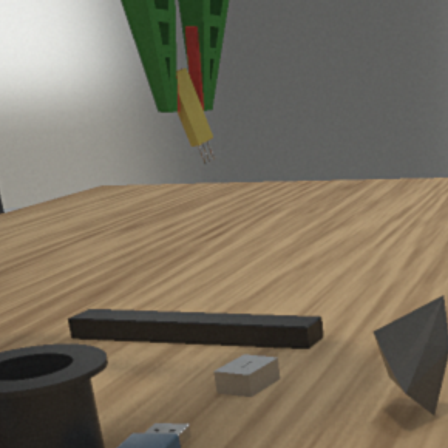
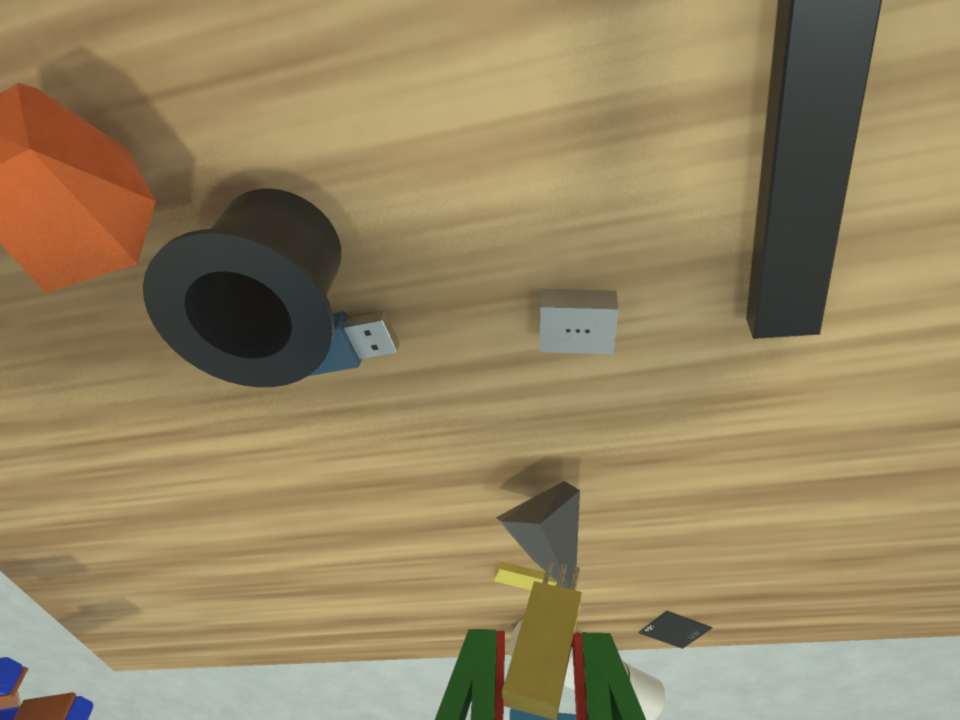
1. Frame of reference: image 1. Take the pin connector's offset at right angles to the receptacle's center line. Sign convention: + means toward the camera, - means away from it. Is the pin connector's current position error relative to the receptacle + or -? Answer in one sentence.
The error is +.
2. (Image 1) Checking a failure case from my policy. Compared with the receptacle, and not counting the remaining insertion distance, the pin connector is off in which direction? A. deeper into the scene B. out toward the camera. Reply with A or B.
B
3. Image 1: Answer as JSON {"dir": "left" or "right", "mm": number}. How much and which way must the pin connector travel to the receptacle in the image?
{"dir": "right", "mm": 3}
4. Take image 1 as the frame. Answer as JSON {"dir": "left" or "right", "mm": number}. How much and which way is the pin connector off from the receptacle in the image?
{"dir": "left", "mm": 3}
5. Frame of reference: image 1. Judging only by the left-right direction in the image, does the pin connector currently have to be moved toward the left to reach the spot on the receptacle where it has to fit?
No
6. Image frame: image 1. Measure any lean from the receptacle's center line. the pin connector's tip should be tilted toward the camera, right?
yes
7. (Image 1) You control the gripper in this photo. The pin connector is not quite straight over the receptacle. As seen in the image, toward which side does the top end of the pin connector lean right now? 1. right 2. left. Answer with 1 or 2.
2
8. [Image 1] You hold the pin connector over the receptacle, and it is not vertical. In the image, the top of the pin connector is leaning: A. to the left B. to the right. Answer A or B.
A
